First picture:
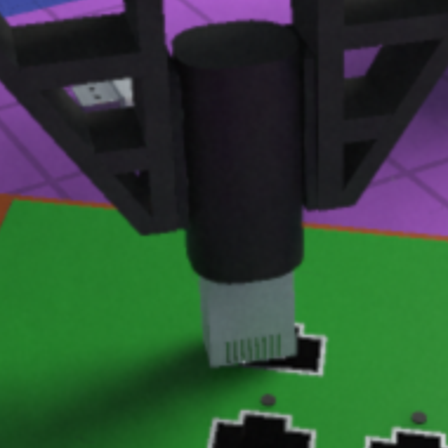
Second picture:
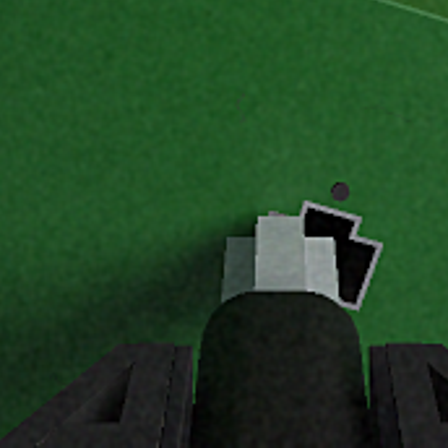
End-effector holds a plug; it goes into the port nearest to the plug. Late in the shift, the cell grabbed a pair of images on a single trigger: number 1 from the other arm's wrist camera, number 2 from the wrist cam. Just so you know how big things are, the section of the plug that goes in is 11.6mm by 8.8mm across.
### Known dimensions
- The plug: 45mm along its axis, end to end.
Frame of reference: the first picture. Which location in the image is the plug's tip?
[248, 348]

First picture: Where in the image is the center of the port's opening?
[275, 350]

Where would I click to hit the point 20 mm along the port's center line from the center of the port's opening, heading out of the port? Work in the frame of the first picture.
[282, 232]

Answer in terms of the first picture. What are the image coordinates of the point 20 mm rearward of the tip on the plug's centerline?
[242, 222]

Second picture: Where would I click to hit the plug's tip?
[280, 265]

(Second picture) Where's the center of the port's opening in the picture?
[314, 260]

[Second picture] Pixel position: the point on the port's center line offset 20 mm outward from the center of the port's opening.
[334, 416]

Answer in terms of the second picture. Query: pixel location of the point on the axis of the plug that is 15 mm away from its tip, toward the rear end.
[280, 363]

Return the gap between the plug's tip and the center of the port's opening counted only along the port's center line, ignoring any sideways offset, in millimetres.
0.8

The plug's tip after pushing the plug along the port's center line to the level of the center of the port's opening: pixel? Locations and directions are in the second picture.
[280, 260]

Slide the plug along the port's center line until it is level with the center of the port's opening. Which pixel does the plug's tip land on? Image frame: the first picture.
[248, 352]

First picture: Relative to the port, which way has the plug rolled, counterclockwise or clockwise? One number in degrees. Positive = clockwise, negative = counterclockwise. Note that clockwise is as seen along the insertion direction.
-18.9

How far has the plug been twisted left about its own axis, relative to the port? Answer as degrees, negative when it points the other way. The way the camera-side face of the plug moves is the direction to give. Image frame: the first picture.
-18.9

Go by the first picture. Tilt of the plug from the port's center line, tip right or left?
right

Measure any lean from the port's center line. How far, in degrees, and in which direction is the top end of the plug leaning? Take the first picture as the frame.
4.3° to the left

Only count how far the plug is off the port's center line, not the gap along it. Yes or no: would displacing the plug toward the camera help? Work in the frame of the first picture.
No

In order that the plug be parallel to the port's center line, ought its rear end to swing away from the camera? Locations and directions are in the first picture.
no

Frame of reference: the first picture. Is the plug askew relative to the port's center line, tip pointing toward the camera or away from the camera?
toward

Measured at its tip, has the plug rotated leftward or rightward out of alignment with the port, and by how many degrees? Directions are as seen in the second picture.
Rightward, 2.5°

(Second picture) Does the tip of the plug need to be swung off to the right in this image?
No.
